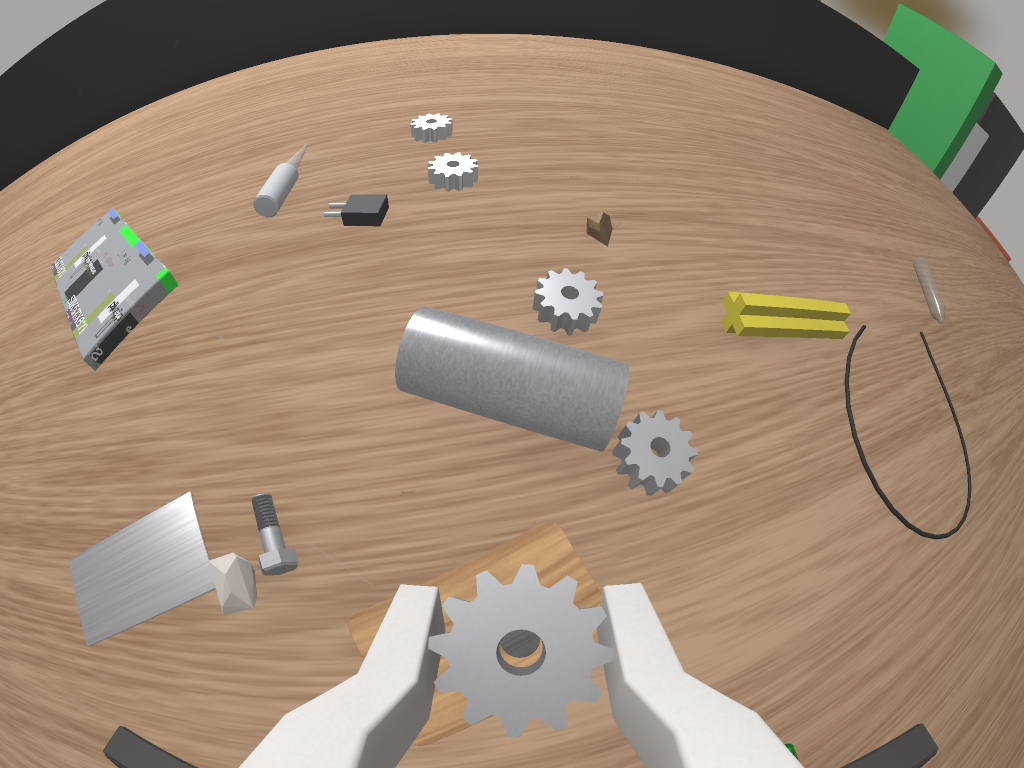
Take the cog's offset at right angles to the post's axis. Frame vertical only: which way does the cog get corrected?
Toward the top
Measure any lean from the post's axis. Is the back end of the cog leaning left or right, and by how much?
Left, 5.3°
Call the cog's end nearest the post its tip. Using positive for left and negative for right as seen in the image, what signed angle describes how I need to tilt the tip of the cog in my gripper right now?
5.3°
